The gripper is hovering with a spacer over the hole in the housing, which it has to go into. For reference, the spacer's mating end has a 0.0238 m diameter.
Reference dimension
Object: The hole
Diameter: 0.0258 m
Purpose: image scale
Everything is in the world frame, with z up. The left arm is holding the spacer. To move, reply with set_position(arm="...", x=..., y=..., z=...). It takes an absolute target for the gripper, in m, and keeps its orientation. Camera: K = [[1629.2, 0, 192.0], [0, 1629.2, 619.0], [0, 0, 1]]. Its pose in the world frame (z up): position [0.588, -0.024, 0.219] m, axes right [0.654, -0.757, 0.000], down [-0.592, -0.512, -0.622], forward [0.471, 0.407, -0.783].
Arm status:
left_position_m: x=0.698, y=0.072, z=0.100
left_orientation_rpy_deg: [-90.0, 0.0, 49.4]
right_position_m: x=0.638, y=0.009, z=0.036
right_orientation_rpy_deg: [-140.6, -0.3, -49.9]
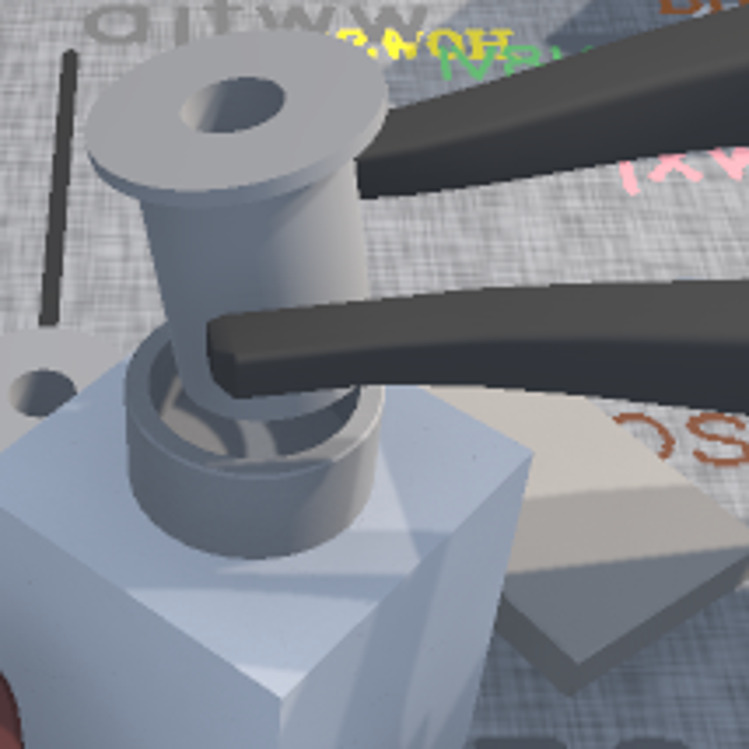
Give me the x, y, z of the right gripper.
x=0.638, y=0.009, z=0.036

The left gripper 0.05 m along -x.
set_position(arm="left", x=0.648, y=0.072, z=0.100)

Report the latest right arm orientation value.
[-140.6, -0.3, -49.9]
